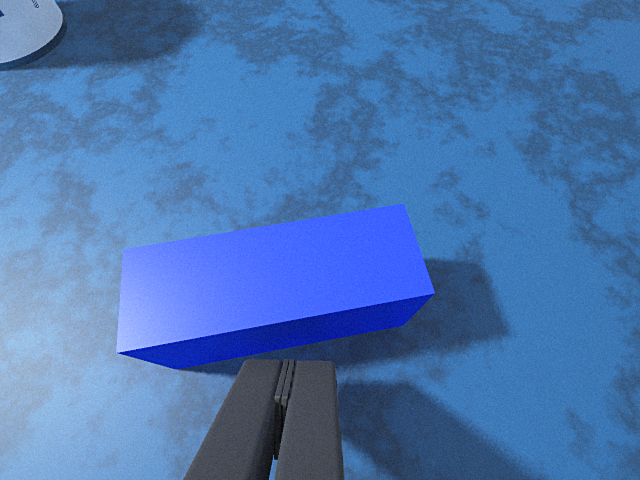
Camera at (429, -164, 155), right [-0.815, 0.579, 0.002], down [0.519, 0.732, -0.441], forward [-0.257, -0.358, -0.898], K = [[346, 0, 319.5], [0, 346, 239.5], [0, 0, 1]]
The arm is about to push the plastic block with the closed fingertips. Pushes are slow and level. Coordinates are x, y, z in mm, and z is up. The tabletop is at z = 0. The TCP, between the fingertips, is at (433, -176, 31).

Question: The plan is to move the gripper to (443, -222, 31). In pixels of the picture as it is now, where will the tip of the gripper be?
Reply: (197, 291)

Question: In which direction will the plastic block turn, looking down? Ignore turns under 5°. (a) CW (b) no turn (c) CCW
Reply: a
